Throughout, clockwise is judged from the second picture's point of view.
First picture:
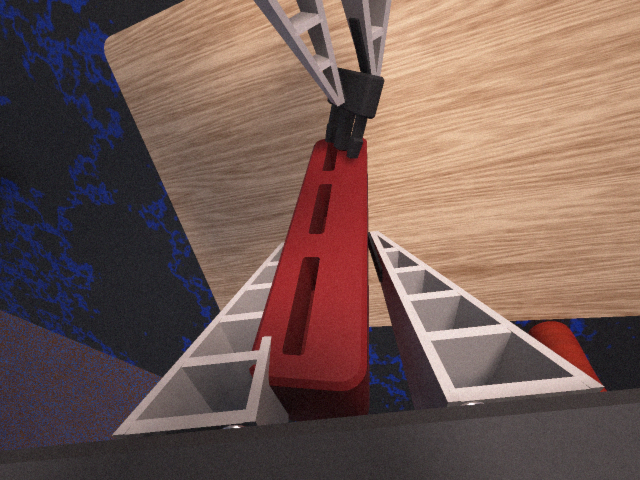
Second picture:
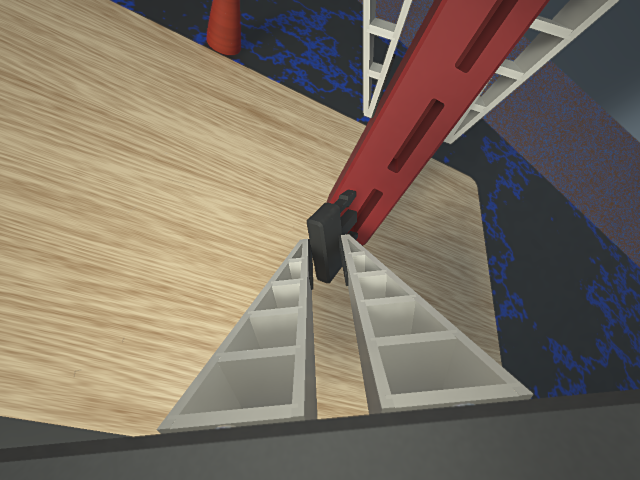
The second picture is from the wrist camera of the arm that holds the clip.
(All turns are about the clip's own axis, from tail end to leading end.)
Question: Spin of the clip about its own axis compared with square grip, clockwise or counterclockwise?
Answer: counterclockwise
